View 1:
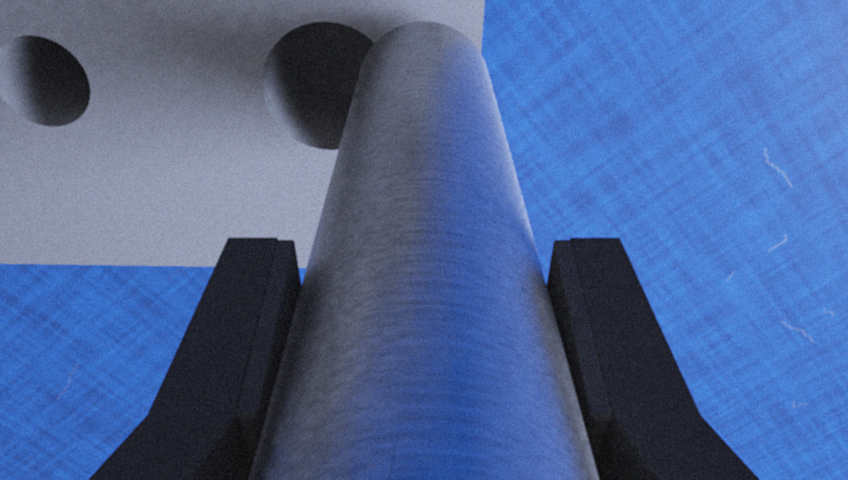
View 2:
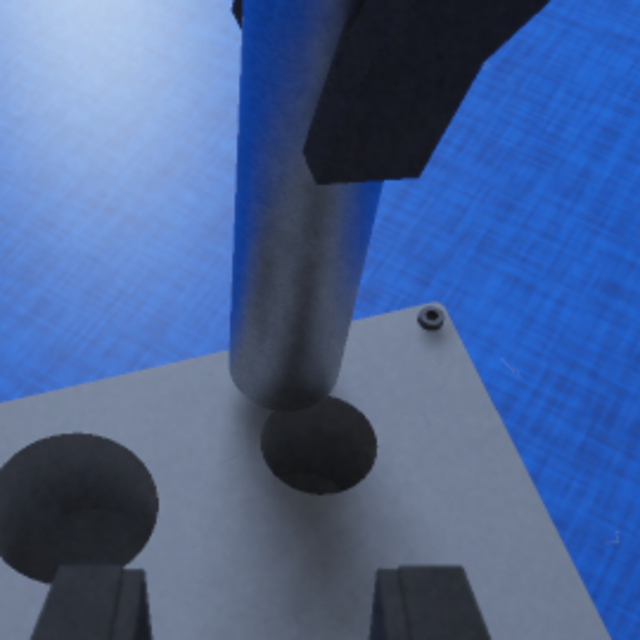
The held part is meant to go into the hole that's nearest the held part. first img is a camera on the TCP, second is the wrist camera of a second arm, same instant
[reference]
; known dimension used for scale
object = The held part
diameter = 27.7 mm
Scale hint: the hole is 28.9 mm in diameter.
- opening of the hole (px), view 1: x=328, y=88
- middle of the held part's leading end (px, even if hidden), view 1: x=424, y=85
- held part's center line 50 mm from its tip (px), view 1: x=424, y=187
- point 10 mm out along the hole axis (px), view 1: x=323, y=103
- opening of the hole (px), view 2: x=319, y=443
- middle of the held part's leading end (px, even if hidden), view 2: x=283, y=368
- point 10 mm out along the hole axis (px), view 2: x=323, y=420
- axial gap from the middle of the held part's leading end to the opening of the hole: 4.0 mm
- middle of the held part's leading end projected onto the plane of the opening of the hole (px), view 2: x=282, y=378
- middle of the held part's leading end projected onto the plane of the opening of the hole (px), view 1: x=423, y=79
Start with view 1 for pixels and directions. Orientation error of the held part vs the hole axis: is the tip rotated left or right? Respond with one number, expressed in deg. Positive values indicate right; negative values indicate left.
+1
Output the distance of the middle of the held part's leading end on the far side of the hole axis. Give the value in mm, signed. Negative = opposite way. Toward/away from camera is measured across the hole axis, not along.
-5.2
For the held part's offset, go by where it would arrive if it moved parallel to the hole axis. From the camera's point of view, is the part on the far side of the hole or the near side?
The near side
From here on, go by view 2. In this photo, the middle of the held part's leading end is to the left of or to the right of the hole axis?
left
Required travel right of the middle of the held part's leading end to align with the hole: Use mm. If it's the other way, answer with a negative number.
+11.6
